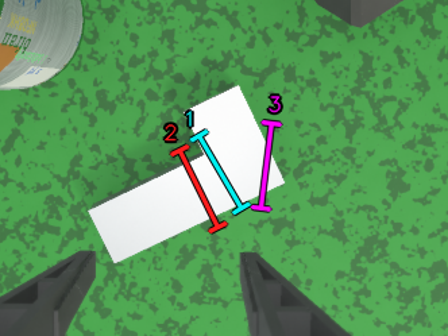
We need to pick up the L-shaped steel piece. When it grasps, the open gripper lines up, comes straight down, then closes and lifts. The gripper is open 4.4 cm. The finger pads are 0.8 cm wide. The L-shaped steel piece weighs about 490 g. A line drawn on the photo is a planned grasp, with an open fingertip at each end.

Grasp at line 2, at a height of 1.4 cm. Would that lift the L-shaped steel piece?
Yes
